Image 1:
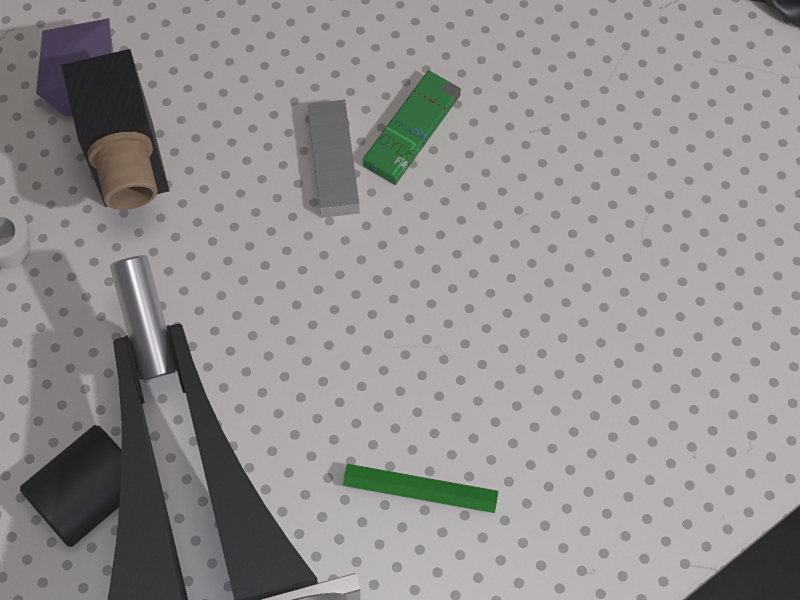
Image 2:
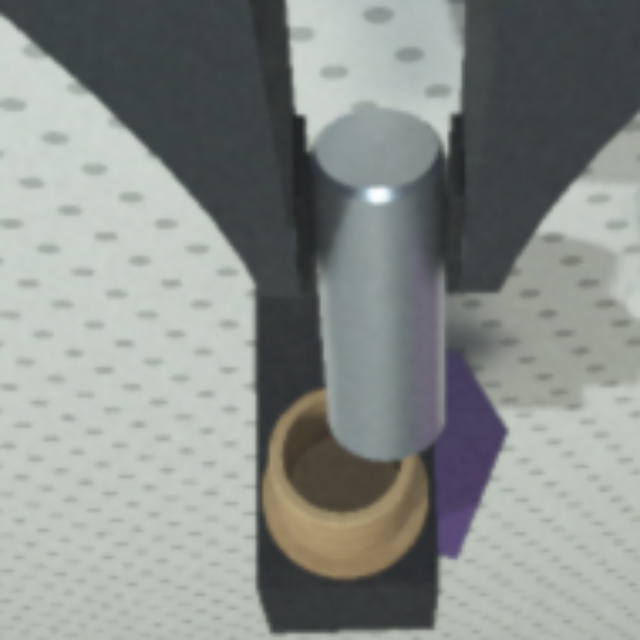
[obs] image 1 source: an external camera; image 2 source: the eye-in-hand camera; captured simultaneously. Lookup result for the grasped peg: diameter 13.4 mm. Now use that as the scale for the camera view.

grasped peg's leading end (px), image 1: [128, 259]
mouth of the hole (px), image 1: [131, 197]
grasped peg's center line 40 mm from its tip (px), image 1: [158, 371]
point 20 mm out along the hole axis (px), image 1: [142, 247]
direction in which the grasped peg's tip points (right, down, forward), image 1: [-0.26, -0.97, 0.01]
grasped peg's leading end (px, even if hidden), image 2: [386, 418]
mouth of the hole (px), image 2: [342, 454]
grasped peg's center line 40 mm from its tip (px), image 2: [377, 162]
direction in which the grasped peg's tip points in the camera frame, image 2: [0.03, 0.69, 0.72]
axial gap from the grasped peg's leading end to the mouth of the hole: 24.9 mm
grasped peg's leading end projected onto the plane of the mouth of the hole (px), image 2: [387, 479]
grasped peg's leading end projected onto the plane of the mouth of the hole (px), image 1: [113, 196]
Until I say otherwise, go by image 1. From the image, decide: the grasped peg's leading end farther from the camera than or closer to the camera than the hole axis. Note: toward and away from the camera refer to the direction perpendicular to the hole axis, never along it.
closer
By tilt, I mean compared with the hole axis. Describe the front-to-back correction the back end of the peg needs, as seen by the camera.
Leaning toward the camera
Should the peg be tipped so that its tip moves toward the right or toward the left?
Its tip should move toward the right.
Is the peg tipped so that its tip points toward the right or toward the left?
Its tip points toward the left.
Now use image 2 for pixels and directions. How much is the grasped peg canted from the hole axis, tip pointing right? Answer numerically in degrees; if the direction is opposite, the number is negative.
0
